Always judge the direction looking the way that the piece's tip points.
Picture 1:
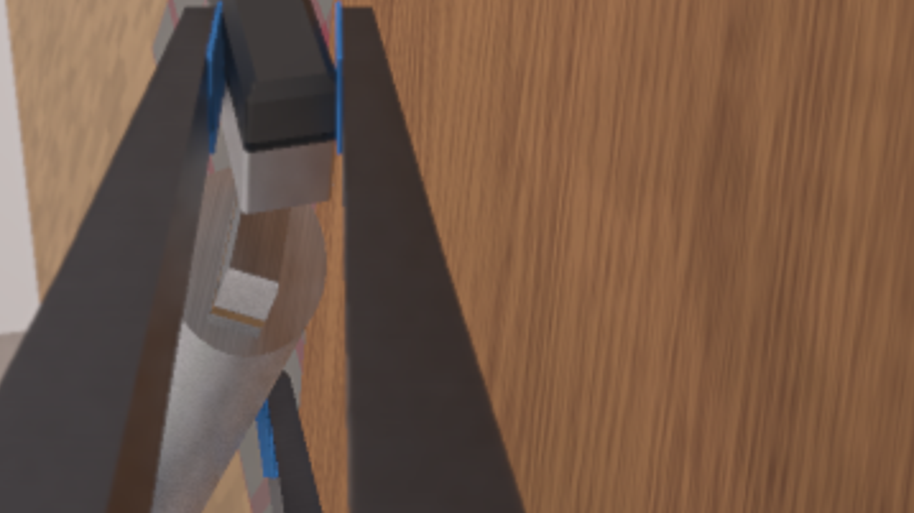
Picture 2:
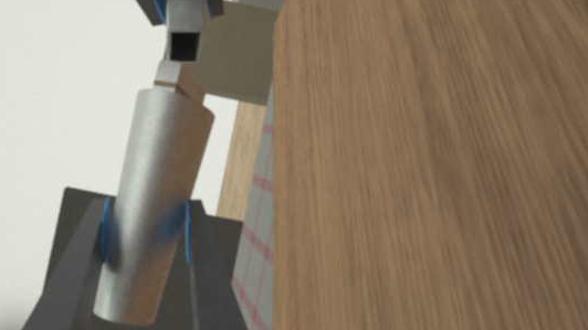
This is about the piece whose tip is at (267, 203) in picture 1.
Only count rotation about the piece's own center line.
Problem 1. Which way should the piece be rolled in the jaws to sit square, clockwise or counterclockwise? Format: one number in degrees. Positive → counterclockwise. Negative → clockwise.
-20
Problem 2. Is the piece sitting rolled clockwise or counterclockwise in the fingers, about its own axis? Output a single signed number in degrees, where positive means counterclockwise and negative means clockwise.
20
